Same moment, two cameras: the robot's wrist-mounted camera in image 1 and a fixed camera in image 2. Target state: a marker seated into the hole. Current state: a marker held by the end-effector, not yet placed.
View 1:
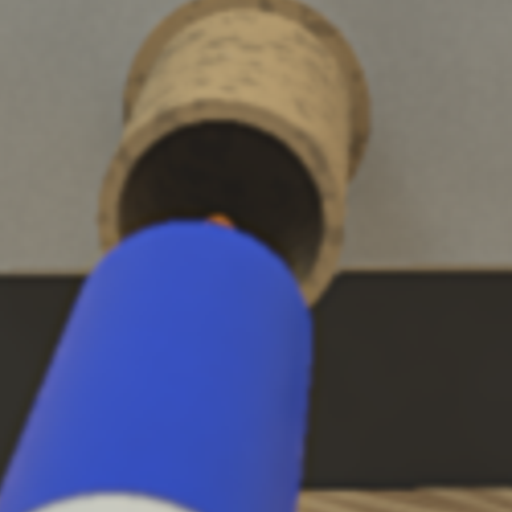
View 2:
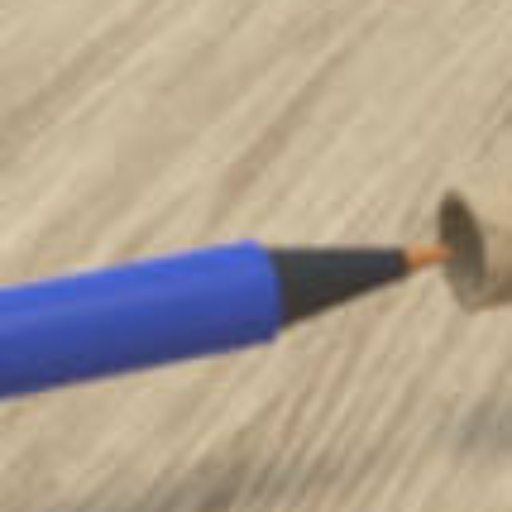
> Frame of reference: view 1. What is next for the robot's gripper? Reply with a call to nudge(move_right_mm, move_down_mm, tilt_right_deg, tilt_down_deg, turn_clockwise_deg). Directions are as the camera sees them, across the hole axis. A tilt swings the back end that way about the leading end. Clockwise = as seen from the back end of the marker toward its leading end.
nudge(0.0, 0.0, 0, 0, 0)
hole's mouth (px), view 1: (221, 221)
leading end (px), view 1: (219, 228)
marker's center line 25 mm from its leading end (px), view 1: (199, 309)
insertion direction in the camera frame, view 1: [-0.02, -0.34, 0.94]
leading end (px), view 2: (449, 252)
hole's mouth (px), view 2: (461, 250)
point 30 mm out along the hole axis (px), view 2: (289, 285)
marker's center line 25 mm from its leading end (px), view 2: (305, 282)
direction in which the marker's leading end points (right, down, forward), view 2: [0.89, -0.15, 0.44]
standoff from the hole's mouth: 0.0022 m
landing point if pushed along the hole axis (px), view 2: (461, 250)
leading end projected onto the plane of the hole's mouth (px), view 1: (221, 221)
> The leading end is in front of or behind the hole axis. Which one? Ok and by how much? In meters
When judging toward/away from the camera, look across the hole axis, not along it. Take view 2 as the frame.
0.0000 m
